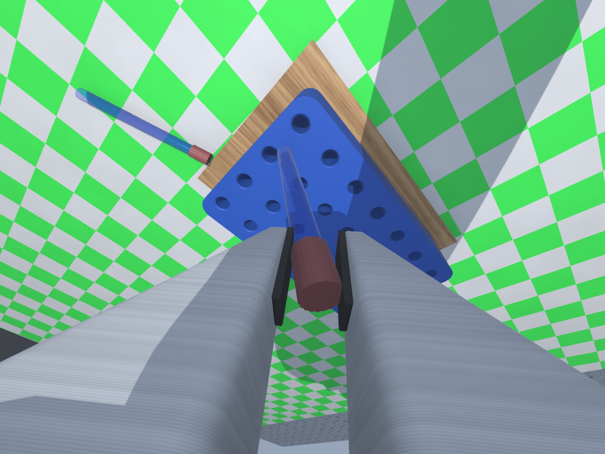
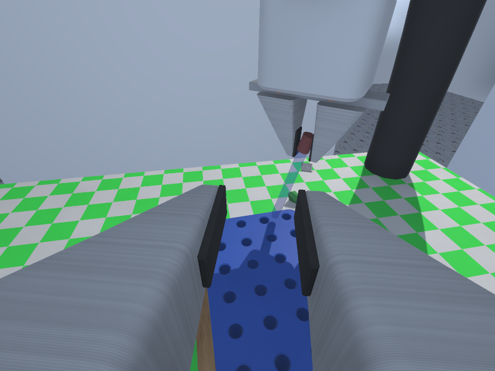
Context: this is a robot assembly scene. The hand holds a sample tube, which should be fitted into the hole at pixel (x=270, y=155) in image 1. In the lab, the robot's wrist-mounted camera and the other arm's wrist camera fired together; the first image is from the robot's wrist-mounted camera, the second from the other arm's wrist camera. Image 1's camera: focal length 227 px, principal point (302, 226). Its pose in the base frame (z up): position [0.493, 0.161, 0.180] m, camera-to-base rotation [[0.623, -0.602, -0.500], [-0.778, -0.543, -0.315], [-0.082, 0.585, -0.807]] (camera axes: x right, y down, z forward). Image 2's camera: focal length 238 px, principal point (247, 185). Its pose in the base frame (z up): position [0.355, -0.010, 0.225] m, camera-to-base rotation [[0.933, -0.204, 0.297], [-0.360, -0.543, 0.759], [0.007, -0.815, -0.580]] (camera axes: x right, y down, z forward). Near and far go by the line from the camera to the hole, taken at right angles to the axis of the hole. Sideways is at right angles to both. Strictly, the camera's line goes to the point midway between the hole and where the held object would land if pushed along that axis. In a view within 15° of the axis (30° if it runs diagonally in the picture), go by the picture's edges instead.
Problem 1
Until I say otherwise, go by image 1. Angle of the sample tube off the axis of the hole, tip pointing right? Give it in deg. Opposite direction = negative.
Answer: -11.0

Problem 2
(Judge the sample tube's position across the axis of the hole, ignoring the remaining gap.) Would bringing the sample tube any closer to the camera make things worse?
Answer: Yes

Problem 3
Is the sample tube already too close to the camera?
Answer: Yes

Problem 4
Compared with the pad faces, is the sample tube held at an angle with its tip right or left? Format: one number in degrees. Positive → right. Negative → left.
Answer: -13.0

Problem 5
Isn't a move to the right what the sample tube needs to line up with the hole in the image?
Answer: No

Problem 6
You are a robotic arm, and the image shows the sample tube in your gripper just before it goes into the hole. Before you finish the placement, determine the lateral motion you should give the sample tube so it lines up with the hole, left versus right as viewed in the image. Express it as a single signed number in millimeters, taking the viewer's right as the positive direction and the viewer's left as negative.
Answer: -6.4 mm

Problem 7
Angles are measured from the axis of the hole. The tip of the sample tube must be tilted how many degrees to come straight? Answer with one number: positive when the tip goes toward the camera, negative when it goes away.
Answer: +7.1°

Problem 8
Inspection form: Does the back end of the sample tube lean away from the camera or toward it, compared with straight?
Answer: The back end leans 7.1° toward the camera.
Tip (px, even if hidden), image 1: (284, 153)
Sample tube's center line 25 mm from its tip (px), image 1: (288, 170)
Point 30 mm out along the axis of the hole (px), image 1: (257, 176)
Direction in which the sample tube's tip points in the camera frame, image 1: [-0.15, -0.57, 0.81]
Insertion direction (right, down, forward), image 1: [0.08, -0.59, 0.81]
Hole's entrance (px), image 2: (264, 219)
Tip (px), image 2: (274, 215)
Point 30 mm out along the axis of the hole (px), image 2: (265, 197)
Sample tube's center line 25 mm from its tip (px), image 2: (281, 199)
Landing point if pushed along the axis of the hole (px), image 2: (274, 220)
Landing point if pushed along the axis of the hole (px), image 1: (286, 149)
